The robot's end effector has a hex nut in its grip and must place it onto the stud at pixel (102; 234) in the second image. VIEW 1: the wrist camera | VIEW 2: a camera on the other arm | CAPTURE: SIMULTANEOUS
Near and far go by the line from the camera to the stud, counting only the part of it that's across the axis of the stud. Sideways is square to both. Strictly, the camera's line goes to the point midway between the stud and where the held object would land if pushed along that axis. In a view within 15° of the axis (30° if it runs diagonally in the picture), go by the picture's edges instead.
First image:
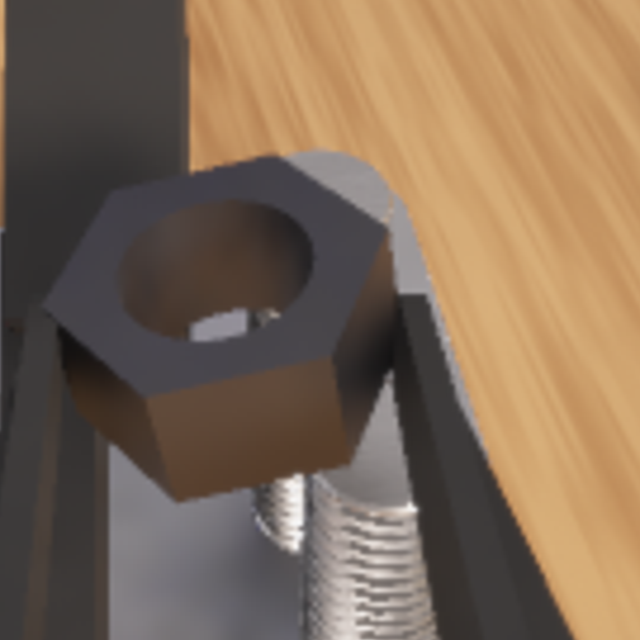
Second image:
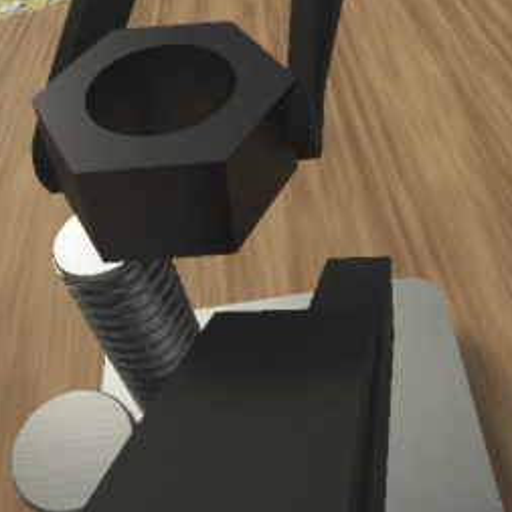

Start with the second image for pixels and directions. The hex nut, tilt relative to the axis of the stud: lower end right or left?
left
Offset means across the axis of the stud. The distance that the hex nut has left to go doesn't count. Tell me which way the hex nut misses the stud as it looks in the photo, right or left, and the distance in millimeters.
Right, 14.2 millimeters
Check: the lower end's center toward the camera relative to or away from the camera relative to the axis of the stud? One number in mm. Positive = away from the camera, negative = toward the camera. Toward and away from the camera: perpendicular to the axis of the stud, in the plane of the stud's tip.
-8.8
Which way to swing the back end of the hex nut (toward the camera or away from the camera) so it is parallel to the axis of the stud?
away
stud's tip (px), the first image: [387, 441]
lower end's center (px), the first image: [239, 377]
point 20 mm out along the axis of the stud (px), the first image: [396, 328]
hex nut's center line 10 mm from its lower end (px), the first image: [224, 314]
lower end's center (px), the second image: [175, 178]
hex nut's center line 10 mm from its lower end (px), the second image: [166, 126]
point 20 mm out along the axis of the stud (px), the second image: [61, 139]
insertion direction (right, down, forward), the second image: [0.01, 0.66, 0.75]
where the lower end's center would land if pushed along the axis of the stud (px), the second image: [193, 232]
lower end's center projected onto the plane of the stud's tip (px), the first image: [241, 438]
